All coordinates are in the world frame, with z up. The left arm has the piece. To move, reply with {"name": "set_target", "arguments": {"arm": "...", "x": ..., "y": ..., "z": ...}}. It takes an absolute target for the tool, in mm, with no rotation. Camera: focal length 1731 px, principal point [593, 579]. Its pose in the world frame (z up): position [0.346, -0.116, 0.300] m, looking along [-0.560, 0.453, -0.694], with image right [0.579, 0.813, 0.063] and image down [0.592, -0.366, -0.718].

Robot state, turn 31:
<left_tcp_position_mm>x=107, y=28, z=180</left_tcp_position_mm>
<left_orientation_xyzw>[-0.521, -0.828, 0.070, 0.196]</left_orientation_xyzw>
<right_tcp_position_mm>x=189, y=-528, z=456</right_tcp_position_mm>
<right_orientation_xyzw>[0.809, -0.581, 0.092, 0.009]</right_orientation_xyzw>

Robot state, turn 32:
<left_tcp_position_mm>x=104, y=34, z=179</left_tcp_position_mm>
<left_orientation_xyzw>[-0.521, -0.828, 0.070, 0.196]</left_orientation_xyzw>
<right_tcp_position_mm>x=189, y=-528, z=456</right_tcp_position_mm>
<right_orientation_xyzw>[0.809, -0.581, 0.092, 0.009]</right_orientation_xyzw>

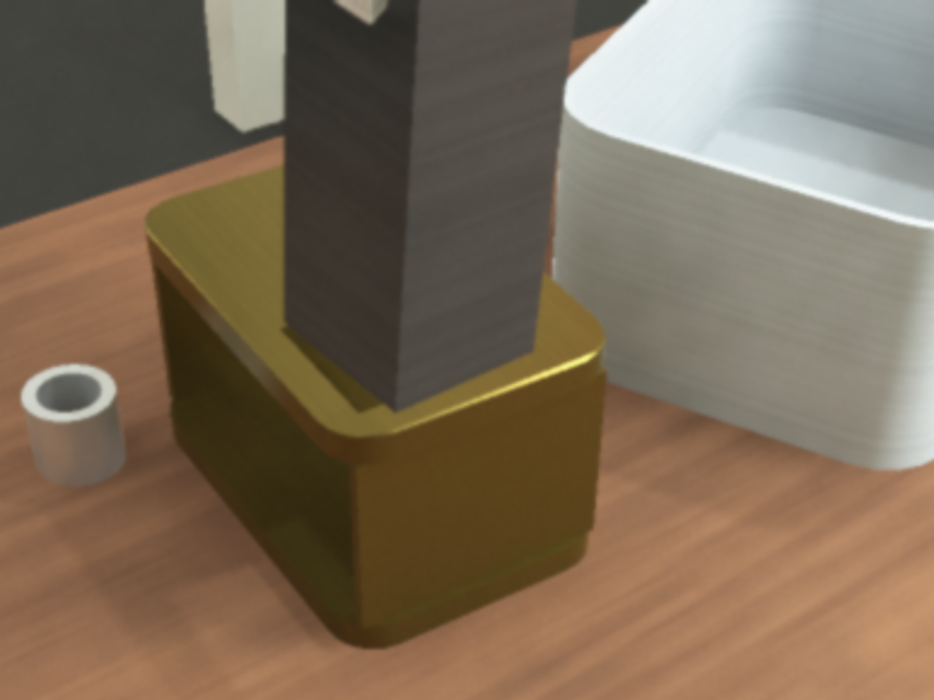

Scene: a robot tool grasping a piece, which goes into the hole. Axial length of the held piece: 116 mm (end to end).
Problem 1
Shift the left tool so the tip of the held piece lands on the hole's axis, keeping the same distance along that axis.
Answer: {"name": "set_target", "arguments": {"arm": "left", "x": 71, "y": 48, "z": 179}}
